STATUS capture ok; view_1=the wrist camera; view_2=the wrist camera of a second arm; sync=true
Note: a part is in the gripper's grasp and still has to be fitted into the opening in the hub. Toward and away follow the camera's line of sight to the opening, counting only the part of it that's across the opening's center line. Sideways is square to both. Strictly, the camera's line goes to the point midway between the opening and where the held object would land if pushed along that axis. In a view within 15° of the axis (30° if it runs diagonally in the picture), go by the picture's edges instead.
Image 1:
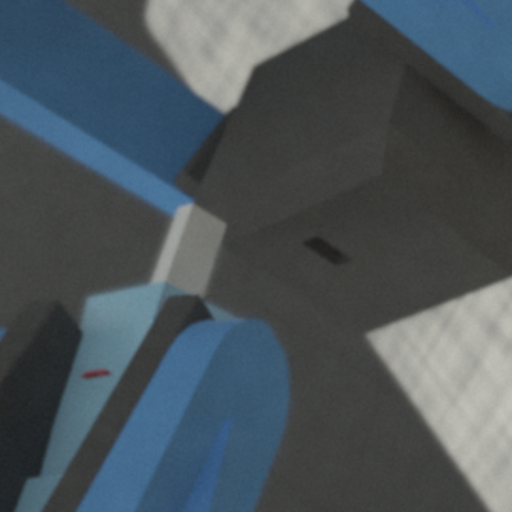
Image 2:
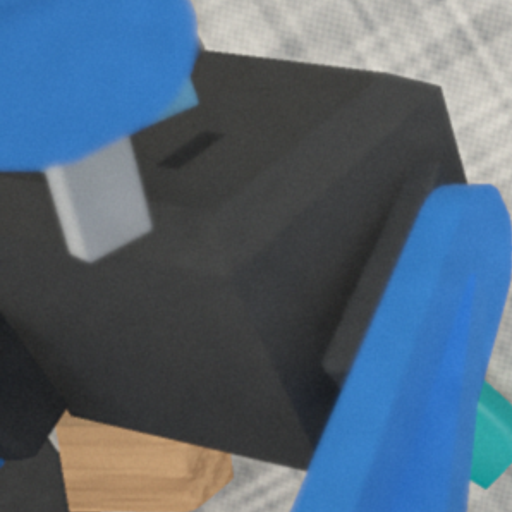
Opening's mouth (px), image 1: (327, 251)
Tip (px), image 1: (202, 215)
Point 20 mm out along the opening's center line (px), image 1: (260, 470)
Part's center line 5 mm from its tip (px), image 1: (184, 270)
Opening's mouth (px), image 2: (191, 149)
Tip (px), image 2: (112, 242)
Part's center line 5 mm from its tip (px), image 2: (92, 169)
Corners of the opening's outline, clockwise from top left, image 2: (154, 165), (203, 130), (226, 134), (178, 169)
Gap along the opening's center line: 0.7 mm
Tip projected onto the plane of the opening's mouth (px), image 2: (117, 250)
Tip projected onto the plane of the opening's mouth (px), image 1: (205, 208)

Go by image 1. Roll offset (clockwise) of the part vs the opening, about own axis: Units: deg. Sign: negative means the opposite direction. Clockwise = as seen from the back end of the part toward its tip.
8

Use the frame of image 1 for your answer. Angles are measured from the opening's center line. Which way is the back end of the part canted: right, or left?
It's canted right.

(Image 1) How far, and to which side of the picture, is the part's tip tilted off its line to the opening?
3° to the left

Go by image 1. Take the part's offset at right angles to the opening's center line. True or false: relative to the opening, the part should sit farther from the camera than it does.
True

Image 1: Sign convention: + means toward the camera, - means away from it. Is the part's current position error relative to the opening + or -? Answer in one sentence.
The error is +.

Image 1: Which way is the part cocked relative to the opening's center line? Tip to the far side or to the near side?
Near side

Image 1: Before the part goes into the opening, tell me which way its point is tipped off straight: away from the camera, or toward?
Toward

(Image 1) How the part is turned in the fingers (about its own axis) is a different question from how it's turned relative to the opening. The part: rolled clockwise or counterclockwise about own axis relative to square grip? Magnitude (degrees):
17 deg counterclockwise
